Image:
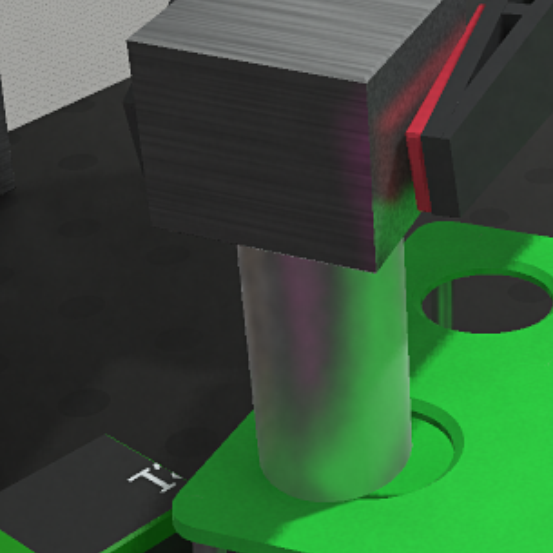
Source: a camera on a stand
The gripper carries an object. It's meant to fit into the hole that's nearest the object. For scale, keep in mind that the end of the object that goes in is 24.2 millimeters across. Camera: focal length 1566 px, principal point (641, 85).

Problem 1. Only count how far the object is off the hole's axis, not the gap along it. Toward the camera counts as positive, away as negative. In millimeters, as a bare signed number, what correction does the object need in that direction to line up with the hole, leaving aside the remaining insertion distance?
-2.4
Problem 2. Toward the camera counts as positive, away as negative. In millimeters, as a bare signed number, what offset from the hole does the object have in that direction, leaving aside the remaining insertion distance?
2.4
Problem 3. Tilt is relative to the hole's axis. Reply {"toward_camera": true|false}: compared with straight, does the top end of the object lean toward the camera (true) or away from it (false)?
{"toward_camera": true}
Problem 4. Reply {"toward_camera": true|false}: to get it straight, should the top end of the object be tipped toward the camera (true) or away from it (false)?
{"toward_camera": false}
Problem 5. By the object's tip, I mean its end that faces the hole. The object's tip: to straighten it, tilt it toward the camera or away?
Toward, by 7°.
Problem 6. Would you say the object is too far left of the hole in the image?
Yes
